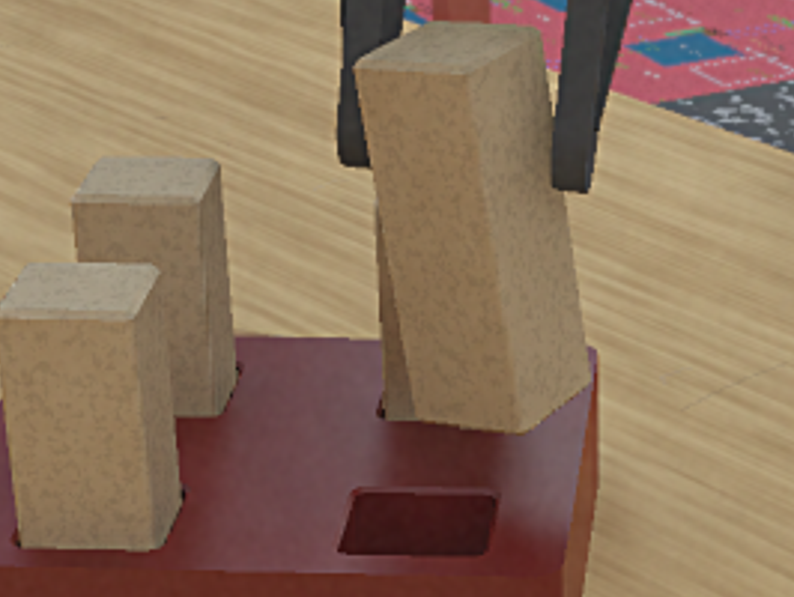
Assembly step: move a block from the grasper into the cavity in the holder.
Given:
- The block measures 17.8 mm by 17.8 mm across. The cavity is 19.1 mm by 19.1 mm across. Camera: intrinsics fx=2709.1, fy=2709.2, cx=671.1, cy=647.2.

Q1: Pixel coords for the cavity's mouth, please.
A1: (418, 520)

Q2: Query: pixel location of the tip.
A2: (505, 404)

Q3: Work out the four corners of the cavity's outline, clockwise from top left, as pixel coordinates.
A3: (355, 487), (497, 490), (483, 555), (334, 552)

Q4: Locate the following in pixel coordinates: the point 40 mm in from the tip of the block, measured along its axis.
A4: (458, 115)

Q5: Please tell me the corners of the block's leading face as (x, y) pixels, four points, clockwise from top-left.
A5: (422, 422), (488, 375), (586, 387), (522, 435)

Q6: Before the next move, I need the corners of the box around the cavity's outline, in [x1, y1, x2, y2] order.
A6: [334, 487, 497, 555]

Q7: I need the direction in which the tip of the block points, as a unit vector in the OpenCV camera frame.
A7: [0.12, 0.87, 0.48]

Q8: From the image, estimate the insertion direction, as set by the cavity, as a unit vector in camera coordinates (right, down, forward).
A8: [0.00, 0.87, 0.48]

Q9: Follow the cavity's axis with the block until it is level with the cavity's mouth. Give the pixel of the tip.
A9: (507, 476)

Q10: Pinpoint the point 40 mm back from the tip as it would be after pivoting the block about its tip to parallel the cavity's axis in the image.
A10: (496, 114)

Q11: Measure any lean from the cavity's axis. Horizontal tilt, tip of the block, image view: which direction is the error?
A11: Right

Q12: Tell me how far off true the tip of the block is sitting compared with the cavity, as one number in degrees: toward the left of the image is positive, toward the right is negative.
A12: -7°

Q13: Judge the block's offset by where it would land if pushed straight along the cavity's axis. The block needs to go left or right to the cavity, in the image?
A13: Left

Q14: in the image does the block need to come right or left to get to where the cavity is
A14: left

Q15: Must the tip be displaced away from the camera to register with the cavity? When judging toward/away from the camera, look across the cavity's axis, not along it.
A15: no

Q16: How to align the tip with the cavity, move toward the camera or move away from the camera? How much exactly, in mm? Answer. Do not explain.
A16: toward, 12.6 mm

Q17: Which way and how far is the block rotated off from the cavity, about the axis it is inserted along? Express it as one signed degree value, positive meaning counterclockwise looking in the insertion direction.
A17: -28°

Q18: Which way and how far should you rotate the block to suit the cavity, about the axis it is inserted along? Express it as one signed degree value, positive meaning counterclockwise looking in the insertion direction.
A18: +28°

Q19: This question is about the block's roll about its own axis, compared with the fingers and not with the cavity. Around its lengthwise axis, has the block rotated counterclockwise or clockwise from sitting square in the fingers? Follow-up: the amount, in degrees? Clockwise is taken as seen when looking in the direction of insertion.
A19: clockwise, 25°
